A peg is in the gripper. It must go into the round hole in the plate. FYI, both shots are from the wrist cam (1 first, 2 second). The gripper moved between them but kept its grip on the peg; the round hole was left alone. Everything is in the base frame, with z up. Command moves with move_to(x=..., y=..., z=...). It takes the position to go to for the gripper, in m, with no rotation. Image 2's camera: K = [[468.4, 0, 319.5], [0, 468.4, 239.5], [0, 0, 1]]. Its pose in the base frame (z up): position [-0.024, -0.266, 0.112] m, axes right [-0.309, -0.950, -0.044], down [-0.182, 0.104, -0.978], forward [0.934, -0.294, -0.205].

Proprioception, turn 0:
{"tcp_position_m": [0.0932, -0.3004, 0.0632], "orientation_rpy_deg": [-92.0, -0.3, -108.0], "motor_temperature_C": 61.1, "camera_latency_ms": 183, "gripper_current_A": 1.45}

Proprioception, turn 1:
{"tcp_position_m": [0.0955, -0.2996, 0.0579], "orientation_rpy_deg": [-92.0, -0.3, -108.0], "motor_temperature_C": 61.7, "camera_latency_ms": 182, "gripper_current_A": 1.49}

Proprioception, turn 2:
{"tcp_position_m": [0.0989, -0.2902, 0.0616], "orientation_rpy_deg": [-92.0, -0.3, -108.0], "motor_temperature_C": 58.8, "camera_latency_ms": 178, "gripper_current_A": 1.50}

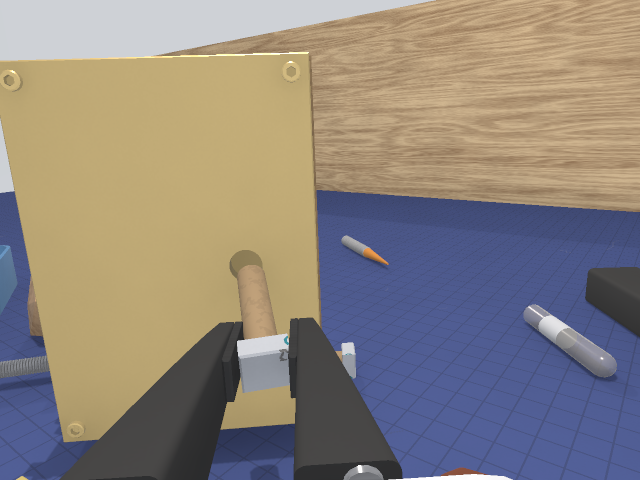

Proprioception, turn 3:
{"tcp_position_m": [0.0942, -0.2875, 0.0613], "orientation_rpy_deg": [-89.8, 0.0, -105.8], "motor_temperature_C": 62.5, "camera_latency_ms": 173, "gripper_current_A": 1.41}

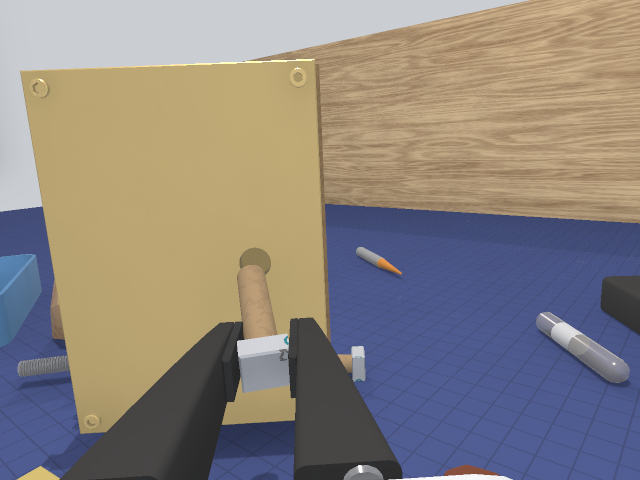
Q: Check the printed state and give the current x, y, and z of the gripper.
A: [0.0942, -0.2875, 0.0613]
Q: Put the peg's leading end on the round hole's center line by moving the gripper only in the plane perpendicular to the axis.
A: move_to(x=0.0941, y=-0.2880, z=0.0623)
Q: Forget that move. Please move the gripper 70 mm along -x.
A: move_to(x=0.0242, y=-0.2875, z=0.0613)
